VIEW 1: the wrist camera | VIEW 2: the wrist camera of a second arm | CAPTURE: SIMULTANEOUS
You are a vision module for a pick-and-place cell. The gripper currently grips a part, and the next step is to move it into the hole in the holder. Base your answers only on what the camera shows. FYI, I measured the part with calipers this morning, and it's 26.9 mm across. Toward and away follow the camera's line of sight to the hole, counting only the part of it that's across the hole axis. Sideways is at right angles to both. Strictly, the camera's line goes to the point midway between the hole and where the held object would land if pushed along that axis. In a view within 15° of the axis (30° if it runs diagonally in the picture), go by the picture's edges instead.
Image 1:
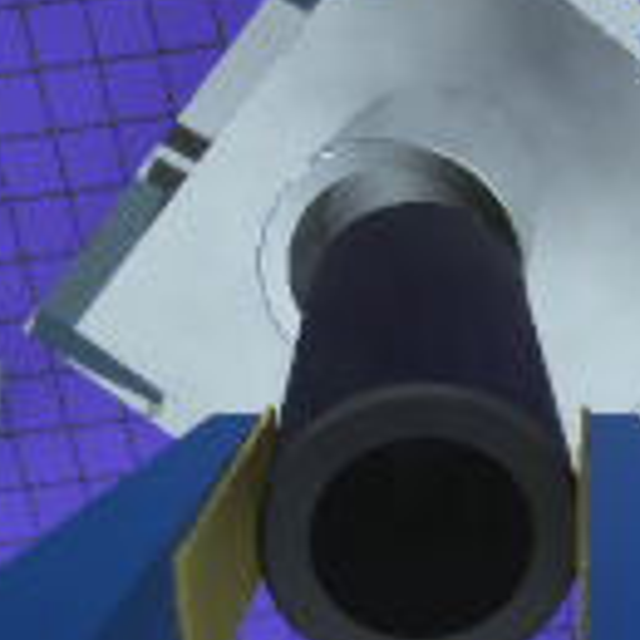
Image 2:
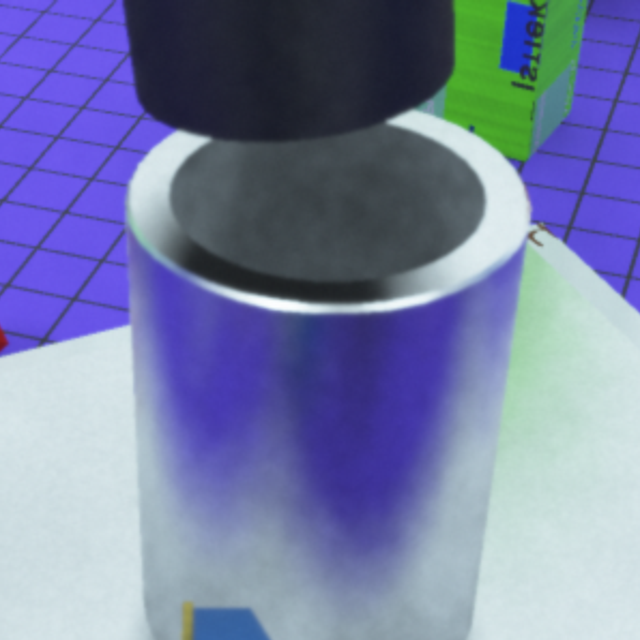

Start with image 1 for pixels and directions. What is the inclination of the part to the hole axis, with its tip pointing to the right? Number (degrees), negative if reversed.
-7
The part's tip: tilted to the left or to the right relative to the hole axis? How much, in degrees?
left, 7 degrees
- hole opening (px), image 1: [392, 272]
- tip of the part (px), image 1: [417, 307]
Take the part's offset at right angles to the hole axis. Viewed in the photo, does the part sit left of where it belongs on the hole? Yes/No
No
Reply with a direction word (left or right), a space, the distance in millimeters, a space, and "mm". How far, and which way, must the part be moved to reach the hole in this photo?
left 4.7 mm
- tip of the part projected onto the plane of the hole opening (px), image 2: [290, 170]
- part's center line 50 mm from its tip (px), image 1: [421, 473]
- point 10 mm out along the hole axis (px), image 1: [381, 293]
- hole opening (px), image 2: [327, 192]
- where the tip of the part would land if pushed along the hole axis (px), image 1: [426, 286]
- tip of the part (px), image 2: [293, 70]
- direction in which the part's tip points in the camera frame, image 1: [-0.12, -0.31, 0.94]
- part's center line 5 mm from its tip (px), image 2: [289, 13]
